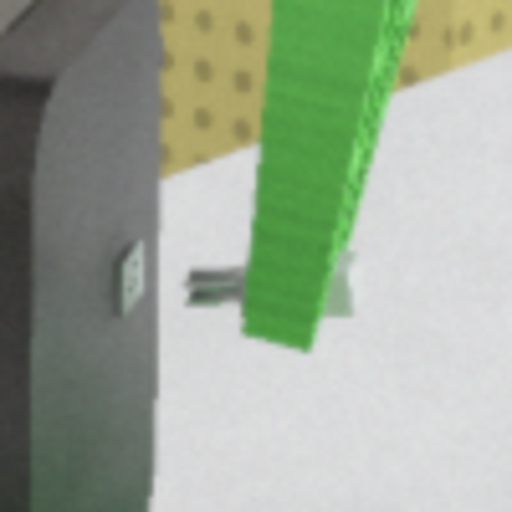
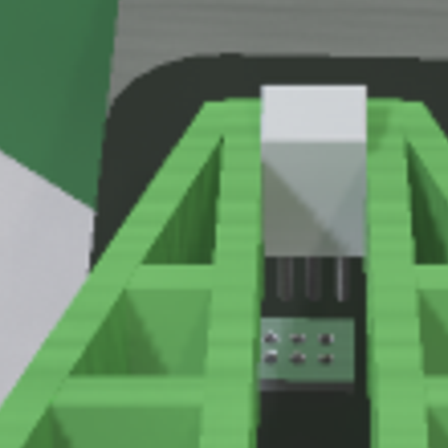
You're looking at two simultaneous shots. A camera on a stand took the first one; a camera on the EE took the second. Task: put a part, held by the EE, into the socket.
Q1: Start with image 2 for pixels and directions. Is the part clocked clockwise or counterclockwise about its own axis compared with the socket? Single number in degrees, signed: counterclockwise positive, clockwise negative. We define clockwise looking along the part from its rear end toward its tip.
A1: 0

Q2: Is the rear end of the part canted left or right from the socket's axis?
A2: left

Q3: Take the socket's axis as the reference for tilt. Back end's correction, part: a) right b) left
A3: a

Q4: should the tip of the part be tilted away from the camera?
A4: no

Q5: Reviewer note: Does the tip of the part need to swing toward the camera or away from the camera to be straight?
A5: The tip needs to swing 8° toward the camera.
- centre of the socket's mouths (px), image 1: [133, 278]
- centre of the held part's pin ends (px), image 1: [188, 287]
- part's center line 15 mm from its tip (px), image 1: [296, 285]
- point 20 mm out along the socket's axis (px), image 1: [275, 295]
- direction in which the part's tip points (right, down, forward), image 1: [-0.95, 0.08, 0.32]
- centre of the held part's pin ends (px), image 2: [314, 286]
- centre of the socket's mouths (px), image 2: [298, 348]
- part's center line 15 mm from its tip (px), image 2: [314, 176]
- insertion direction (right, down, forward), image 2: [-0.03, 0.78, 0.62]
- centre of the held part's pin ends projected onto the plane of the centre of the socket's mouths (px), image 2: [311, 350]
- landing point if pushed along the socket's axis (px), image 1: [130, 280]

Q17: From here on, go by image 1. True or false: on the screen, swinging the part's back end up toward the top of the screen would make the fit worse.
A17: True

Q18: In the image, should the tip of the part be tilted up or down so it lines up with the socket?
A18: up
